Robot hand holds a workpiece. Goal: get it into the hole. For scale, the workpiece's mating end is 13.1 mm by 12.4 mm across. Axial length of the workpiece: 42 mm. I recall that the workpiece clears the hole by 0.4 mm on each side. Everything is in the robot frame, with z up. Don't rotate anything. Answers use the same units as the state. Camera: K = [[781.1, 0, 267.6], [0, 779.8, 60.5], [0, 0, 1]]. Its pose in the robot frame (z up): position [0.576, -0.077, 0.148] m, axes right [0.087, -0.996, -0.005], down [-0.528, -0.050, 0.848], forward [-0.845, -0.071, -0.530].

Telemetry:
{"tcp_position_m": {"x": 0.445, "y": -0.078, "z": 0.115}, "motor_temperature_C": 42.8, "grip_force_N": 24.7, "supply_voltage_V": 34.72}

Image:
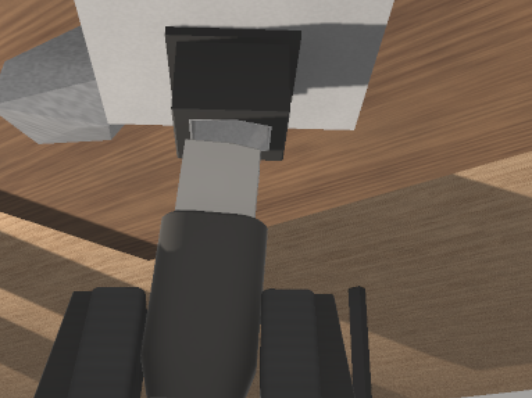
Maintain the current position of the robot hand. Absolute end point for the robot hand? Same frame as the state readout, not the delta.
{"x": 0.445, "y": -0.078, "z": 0.115}
